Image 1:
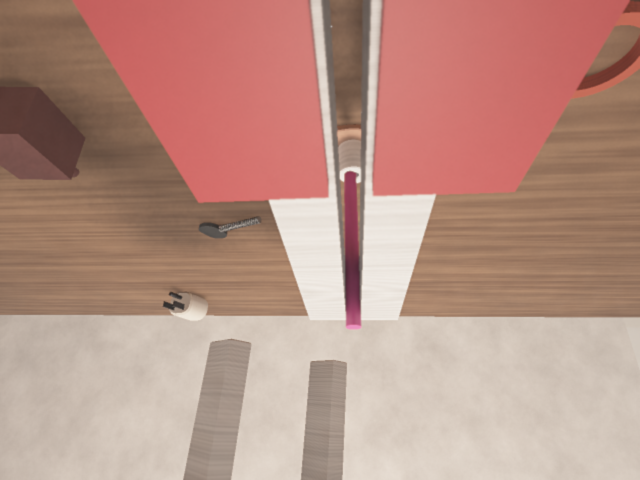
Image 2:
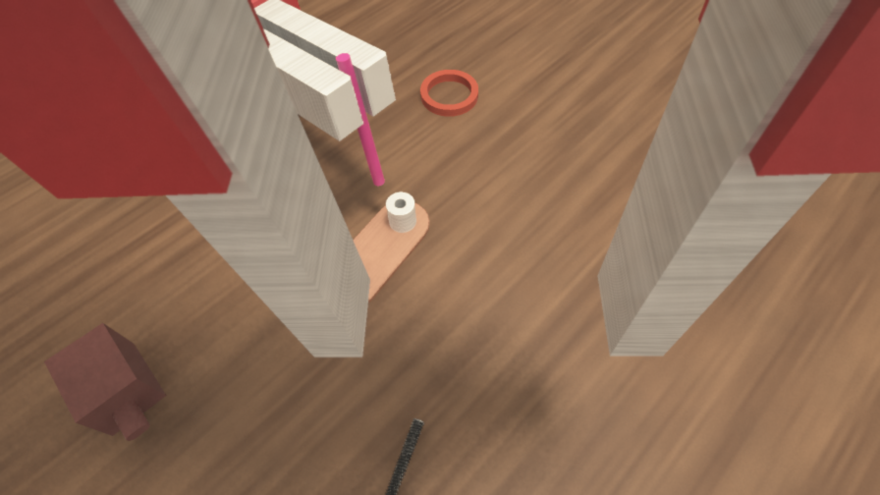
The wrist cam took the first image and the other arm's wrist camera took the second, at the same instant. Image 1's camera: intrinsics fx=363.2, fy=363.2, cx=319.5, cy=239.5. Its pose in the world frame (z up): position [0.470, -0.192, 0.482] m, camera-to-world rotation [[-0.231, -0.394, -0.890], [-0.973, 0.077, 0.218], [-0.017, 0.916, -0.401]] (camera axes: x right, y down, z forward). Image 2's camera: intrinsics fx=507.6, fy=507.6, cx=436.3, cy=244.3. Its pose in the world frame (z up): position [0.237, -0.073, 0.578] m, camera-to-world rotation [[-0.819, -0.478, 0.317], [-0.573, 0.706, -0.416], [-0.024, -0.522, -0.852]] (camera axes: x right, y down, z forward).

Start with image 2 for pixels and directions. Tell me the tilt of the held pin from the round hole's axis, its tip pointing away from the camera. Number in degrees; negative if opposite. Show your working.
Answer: Tip at [379, 181]
50 mm back along its center line: [352, 89]
If it were straight, that would be at [362, 96]
The difference has a component of 9.1 px further from the camera
At about 1.85 px/mm, that's 9.1 / 1.85 = 4.9 mm
Its back end leans asin(4.9 / 50) = 6° that way, so its tip points nearer to the camera
So: -6
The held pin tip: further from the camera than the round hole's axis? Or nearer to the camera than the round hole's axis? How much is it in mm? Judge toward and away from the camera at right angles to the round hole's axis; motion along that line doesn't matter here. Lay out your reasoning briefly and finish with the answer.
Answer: Image 2: tip at [379, 181], round hole at [400, 203]
Image 1: tip at [350, 174], round hole at [353, 175]
Let g be the gap along the axis, d the offset away from image 2's camera, and s the offset to the right in image 2
s ≈ -7.8 mm
In image 2 it looks 10.9 mm out along the axis: 0.6 g + 0.8 d + 0.02 s = 10.9
In image 1 it looks -0.5 mm out along the axis: 0.83 g - 0.44 d + 0.33 s = -0.5
Solving: g = 7.0 mm, d = 8.5 mm
So: 8.5 mm further
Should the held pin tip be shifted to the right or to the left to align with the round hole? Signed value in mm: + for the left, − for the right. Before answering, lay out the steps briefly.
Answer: Tip at [379, 181], round hole at [400, 203]
Gap along the axis ≈ 7.1 mm
Pushed straight in, it lands at [380, 191]
Its miss has a component of 16.9 px to the left
Scale that way ≈ 2.17 px/mm
Offset = 16.9 / 2.17 = 7.8 mm
So: -7.8
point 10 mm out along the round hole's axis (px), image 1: [353, 195]
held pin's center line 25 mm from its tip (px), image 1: [351, 226]
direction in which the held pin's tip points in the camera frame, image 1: [0.02, -0.86, 0.51]
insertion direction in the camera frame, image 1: [0.02, -0.92, 0.40]
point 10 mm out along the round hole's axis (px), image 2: [398, 189]
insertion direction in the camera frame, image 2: [0.02, 0.52, 0.85]
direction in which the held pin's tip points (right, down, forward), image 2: [0.11, 0.59, 0.80]
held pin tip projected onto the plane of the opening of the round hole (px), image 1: [349, 160]
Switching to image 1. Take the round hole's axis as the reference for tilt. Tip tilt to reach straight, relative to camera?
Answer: 7° toward the camera.
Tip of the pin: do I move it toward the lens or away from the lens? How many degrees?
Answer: Toward the lens, 7°
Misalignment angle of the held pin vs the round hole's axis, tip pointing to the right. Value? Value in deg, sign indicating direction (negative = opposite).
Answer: 0
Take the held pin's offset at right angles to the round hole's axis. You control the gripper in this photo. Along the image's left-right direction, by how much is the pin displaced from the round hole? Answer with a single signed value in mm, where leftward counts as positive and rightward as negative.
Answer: +1.2 mm
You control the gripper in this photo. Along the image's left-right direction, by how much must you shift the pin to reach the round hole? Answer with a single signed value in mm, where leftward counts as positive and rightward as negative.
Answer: -1.2 mm
